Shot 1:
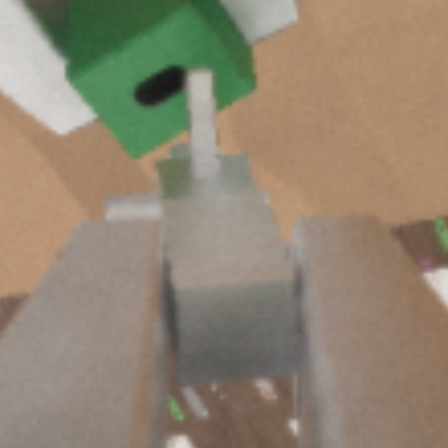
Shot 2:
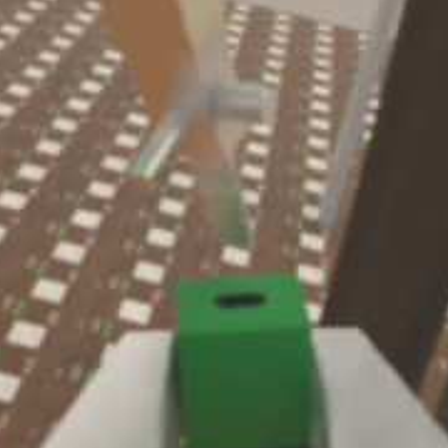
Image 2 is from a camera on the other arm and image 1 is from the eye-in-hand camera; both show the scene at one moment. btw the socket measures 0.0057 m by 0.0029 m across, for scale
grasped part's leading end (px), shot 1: (193, 151)
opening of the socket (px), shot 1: (161, 86)
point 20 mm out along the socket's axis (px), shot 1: (166, 211)
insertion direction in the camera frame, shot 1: [-0.03, -0.55, 0.83]
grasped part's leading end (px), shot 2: (234, 239)
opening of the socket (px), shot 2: (240, 300)
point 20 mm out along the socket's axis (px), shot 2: (236, 129)
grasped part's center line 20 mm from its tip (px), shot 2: (192, 98)
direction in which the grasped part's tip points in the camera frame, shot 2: [0.23, 0.68, 0.70]
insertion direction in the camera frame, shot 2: [0.04, 0.88, 0.48]
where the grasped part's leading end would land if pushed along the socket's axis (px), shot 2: (235, 277)
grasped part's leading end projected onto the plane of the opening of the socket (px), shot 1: (191, 123)

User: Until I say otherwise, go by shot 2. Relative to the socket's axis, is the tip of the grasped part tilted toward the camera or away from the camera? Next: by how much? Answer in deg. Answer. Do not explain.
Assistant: 17.1° away

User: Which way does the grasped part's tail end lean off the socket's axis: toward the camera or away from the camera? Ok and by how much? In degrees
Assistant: 17.1° toward

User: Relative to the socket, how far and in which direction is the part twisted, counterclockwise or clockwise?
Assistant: It's twisted 31.1° clockwise.

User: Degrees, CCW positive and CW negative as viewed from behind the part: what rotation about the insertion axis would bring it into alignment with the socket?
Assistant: 31.1°

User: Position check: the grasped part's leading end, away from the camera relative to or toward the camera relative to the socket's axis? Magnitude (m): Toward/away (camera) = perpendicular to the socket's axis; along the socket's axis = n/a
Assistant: 0.0050 m away

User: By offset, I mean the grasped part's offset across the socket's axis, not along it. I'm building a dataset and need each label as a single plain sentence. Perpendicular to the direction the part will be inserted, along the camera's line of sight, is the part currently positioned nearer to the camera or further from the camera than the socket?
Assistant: It is positioned further from the camera.

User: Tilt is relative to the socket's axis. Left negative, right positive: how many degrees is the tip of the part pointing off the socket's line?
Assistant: 11.0°

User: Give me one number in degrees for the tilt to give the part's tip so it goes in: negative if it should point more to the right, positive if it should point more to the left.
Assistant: +11.0°

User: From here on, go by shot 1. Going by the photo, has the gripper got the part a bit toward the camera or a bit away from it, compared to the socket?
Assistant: A bit away from the camera, 4.3 mm.

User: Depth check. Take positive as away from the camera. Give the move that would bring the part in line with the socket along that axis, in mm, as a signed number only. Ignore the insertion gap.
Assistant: -4.3

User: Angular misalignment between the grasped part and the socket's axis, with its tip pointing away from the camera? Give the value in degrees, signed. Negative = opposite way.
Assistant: 20.1

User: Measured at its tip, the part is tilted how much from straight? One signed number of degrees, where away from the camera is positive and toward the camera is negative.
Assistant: +20.1°
